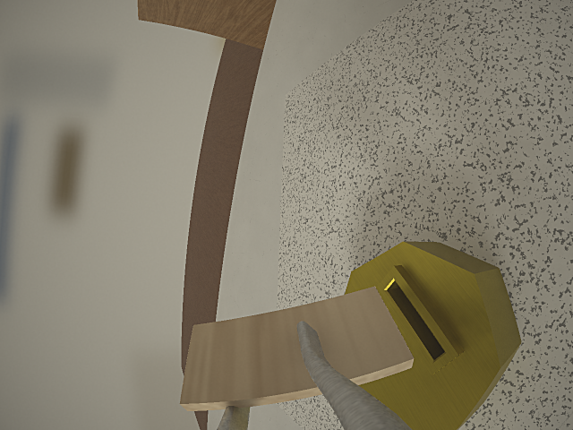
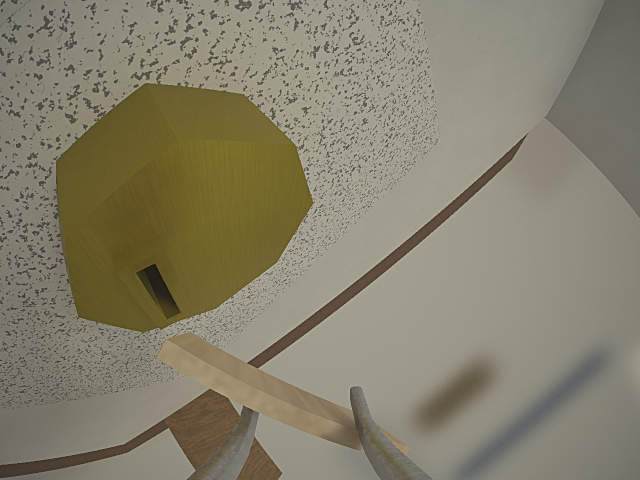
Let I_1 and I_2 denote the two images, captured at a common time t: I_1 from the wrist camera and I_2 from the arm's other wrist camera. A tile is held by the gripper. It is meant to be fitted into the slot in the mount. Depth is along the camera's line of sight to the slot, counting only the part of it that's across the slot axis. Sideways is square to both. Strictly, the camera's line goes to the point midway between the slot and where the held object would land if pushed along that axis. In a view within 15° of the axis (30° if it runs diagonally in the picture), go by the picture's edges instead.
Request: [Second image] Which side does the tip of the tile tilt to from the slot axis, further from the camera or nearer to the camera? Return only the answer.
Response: Nearer
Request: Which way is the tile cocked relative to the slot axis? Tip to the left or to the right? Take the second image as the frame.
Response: Left
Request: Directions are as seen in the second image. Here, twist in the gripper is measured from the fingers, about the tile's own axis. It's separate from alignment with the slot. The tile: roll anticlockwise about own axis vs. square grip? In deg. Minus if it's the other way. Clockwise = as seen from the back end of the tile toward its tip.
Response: -23
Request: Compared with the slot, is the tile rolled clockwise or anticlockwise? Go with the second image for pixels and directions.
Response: Anticlockwise
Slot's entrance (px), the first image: (413, 319)
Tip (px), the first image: (392, 323)
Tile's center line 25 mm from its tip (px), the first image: (322, 343)
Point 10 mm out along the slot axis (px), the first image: (398, 324)
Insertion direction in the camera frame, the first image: [0.87, 0.08, 0.49]
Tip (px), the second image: (175, 342)
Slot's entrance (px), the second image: (162, 297)
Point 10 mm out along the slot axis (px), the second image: (174, 323)
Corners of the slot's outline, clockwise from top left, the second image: (136, 274), (155, 264), (181, 313), (167, 321)
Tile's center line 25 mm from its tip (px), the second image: (249, 382)
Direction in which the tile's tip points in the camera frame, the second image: [-0.87, -0.49, -0.10]
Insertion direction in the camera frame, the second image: [-0.60, -0.72, 0.37]
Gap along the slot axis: 15.5 mm
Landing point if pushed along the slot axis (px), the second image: (155, 300)
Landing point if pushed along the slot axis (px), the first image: (417, 315)
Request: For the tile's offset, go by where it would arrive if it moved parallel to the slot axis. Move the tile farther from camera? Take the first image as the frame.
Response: Yes
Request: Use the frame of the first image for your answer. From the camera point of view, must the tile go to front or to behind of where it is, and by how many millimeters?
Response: To behind, 2.2 mm
